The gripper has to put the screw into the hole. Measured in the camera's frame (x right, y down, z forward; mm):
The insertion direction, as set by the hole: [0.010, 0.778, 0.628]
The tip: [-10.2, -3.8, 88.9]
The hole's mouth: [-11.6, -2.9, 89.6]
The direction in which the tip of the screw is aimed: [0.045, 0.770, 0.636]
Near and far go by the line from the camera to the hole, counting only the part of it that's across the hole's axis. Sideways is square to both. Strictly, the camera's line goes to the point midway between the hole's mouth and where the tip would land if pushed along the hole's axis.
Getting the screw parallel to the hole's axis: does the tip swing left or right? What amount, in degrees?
Left, 2°
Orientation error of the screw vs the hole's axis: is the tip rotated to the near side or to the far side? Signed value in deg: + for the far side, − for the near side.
0
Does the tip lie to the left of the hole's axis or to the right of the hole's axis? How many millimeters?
Right, 1.5 mm
